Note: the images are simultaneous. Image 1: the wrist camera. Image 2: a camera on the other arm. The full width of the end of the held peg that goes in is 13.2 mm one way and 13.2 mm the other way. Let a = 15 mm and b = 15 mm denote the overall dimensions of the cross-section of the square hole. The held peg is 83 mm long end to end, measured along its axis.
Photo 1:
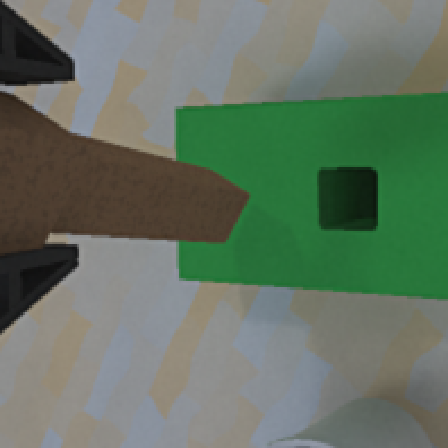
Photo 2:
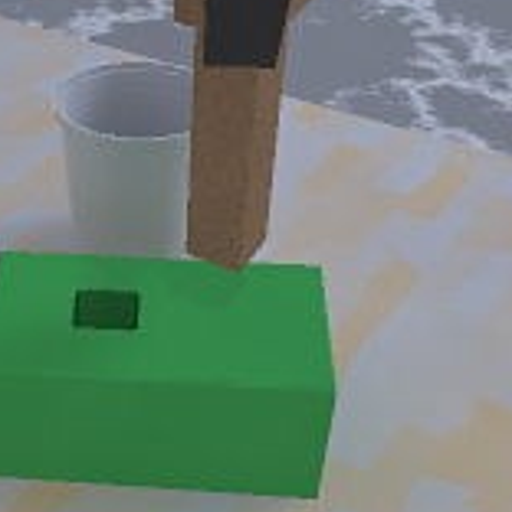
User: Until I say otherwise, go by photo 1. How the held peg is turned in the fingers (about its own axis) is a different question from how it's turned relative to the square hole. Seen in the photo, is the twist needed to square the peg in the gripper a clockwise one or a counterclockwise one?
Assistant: It's a counterclockwise twist.
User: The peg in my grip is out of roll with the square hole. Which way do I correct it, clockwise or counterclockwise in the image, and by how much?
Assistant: Counterclockwise, by 28°.
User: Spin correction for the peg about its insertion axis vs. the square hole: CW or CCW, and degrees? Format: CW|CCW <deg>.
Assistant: CCW 28
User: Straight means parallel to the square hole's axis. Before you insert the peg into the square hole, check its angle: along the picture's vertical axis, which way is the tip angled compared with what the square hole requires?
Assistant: Down
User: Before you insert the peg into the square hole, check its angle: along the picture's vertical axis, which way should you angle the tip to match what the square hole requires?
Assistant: Up
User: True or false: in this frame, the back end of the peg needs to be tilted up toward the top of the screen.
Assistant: False
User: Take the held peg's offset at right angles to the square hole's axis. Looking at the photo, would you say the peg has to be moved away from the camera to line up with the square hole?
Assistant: No
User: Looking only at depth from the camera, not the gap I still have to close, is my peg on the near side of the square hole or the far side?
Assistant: It's on the far side.
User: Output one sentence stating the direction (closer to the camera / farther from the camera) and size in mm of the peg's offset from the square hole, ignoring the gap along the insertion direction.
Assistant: The peg is 25.3 mm farther from the camera.
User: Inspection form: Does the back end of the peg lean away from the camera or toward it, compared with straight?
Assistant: The back end leans 3° toward the camera.
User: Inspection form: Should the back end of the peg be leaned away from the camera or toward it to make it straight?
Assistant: The back end should be leaned 3° away from the camera.
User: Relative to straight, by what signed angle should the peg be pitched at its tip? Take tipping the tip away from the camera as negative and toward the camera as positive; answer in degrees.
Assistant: +3°
